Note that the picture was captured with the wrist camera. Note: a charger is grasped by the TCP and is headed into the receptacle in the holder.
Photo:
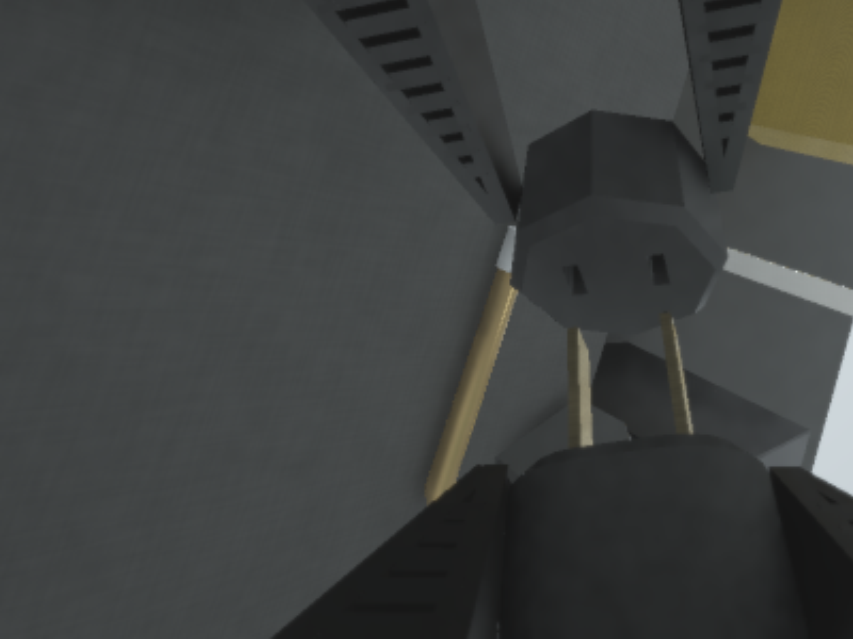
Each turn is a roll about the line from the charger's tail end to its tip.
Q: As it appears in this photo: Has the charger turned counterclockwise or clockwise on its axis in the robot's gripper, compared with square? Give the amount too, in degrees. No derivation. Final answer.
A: counterclockwise, 16°
